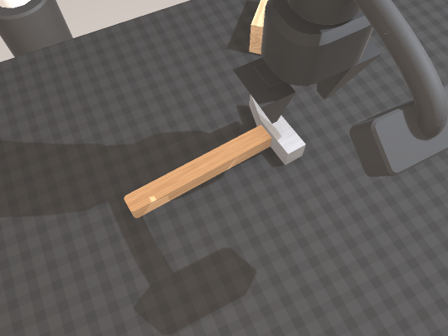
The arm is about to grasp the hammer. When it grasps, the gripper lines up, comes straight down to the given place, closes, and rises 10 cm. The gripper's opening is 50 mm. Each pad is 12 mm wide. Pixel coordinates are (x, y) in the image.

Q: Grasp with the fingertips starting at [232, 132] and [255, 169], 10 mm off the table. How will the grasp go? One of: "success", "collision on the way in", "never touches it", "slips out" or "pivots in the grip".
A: success
